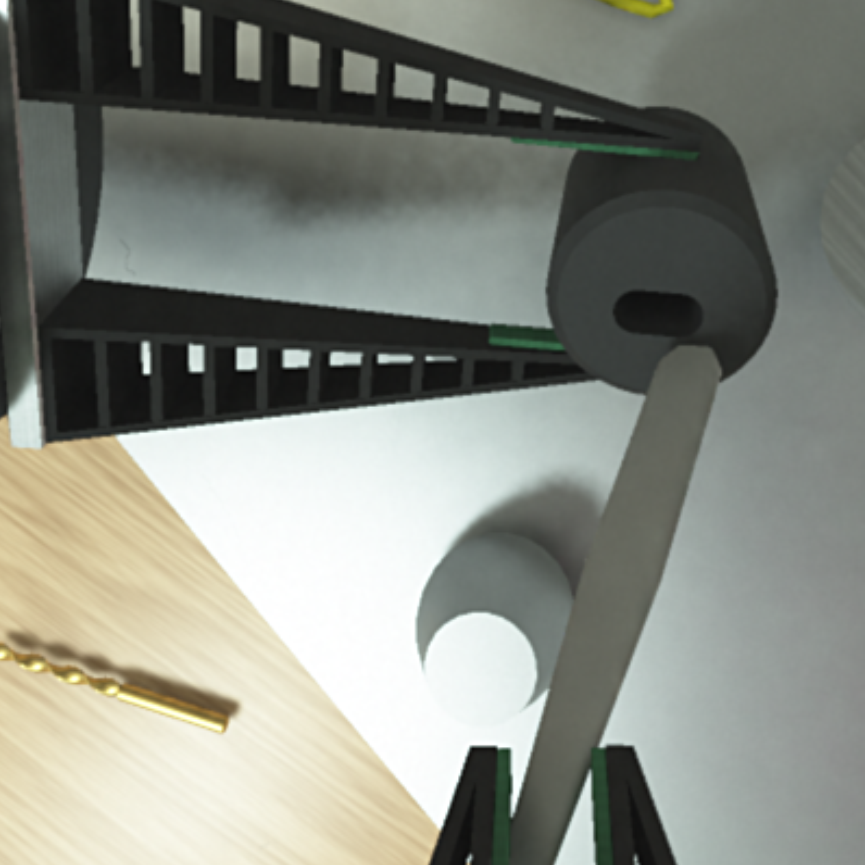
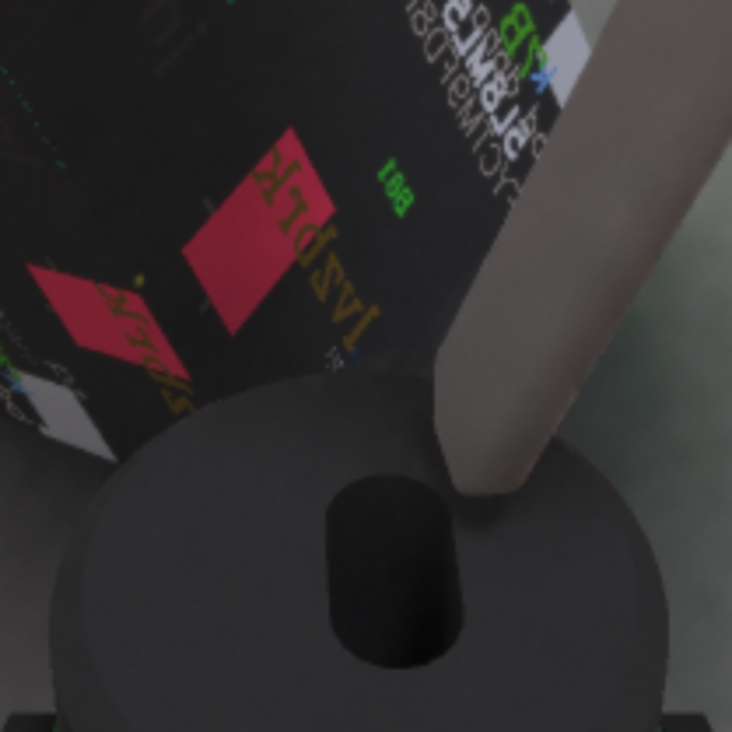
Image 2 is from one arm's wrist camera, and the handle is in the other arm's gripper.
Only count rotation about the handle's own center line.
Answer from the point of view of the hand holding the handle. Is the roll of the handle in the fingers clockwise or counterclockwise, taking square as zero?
Counterclockwise
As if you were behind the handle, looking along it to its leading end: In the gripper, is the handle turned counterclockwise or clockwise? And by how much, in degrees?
14 deg counterclockwise
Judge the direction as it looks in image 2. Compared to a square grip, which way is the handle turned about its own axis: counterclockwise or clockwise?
Counterclockwise
